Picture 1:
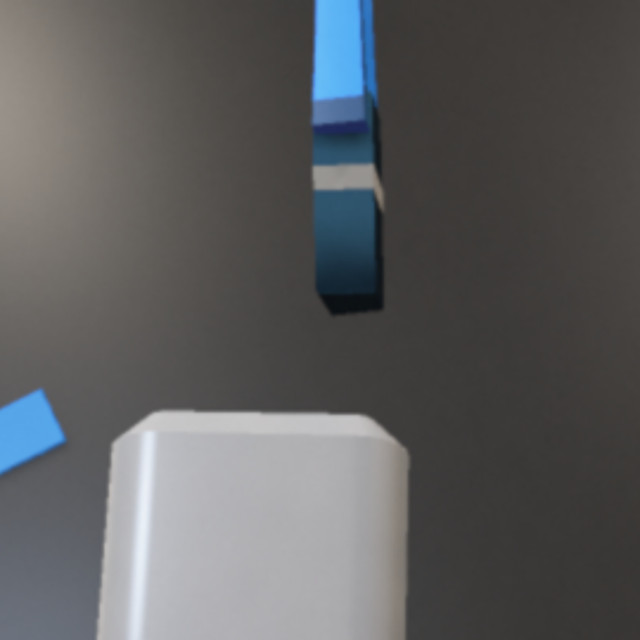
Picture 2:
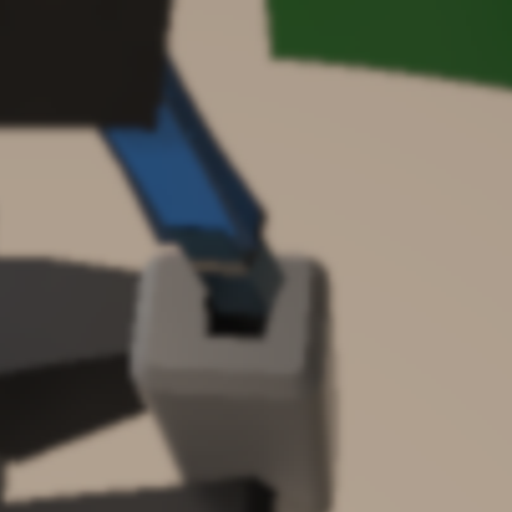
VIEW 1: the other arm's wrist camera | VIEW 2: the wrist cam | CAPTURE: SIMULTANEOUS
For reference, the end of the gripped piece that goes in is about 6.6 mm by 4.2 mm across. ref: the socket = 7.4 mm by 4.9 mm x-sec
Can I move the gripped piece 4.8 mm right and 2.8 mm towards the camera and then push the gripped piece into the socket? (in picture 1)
Not yet. That move goes the wrong way. Swing the gripped piece's rear end 3.1° right and 10.8° away from the camera, pivoting on its tip. Roll it 8.0° counterclockwise, as seen from its rear end. Shift the gripped piece 4.8 mm left and 2.8 mm towards the camera. Then guide it straight in.
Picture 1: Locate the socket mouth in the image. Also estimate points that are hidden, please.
(278, 463)
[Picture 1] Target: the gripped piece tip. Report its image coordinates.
(351, 303)
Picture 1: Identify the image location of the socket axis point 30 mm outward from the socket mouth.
(295, 82)
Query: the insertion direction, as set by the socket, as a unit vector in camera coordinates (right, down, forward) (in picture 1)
[-0.04, 0.97, -0.24]
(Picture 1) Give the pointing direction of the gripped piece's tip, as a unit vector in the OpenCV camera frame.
[0.02, 1.00, -0.05]
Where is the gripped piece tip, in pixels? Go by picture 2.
(249, 295)
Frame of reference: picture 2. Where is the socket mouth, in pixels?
(237, 317)
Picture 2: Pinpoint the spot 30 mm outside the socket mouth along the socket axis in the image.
(198, 159)
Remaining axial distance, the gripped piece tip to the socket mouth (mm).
13.5 mm
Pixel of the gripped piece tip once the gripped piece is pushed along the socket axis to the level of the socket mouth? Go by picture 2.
(262, 356)
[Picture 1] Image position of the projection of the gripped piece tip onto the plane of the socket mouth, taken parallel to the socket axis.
(346, 478)
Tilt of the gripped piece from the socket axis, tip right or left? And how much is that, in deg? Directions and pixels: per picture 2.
9.8° right
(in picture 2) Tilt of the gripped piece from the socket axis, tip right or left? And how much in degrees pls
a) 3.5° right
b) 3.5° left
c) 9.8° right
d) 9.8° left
c
